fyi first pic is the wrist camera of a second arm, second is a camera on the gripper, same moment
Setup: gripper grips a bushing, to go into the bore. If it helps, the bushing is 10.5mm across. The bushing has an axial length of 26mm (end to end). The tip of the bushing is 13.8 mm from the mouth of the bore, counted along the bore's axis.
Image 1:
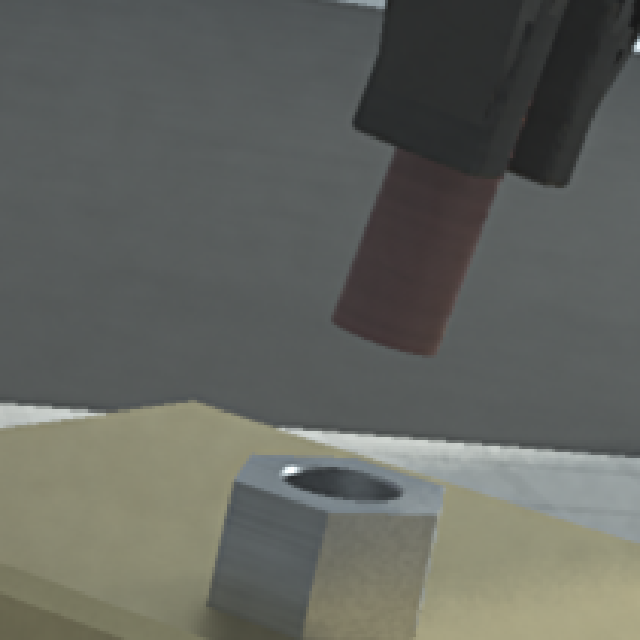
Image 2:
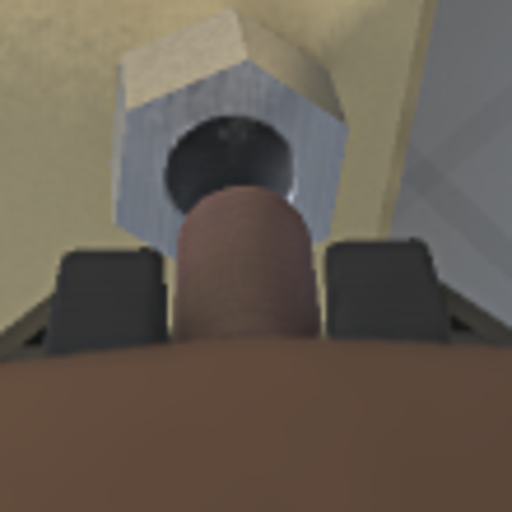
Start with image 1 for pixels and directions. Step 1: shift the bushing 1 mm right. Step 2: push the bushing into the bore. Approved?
Not yet. That move goes the wrong way. Tilt the bushing's back end 9° left, pivoting on its tip. Shift the bushing 1 mm left. Then push it straight in.
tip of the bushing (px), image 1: (383, 336)
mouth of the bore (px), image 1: (342, 483)
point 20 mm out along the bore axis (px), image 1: (387, 267)
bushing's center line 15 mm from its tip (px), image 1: (441, 182)
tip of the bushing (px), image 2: (244, 249)
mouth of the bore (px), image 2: (230, 176)
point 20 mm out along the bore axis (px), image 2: (256, 301)
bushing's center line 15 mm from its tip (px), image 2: (247, 333)
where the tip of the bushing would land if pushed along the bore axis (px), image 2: (227, 167)
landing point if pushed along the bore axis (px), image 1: (352, 485)
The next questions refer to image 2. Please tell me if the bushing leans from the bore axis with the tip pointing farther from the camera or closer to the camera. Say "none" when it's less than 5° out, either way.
farther
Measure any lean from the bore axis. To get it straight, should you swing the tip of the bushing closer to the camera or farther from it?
closer
